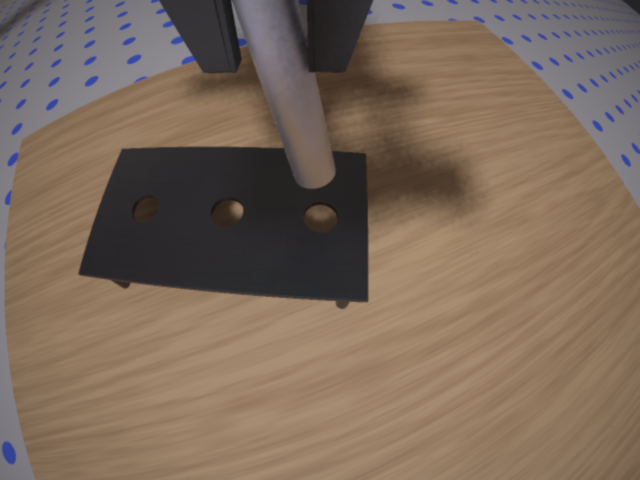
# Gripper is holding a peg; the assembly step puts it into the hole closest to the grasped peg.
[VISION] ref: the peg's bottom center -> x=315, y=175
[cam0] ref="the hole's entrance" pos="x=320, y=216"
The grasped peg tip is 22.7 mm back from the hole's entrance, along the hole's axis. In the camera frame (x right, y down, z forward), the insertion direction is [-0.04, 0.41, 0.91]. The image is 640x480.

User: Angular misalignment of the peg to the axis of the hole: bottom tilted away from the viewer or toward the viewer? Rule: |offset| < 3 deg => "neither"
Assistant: Toward
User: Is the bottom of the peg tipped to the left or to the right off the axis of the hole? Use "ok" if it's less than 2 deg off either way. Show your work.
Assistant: Bottom at x=315, y=175
30 mm back along its center line: x=287, y=77
If it were straight, that would be at x=319, y=86
The difference has a component of 33.4 px to the left
At about 5.12 px/mm, that's 33.4 / 5.12 = 6.5 mm
Its top leans asin(6.5 / 30) = 13° that way, so its bottom points to the right
So: Right
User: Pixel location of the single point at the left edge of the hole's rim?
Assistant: x=303, y=215
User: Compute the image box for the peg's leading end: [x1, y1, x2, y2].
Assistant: [299, 163, 331, 188]
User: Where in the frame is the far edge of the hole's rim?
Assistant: x=321, y=202
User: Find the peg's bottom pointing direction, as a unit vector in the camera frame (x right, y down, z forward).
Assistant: [0.18, 0.52, 0.84]
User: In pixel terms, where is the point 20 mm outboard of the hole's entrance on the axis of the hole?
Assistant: x=323, y=181
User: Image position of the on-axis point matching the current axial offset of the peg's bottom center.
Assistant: x=324, y=176
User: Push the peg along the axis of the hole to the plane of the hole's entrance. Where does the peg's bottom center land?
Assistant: x=313, y=216
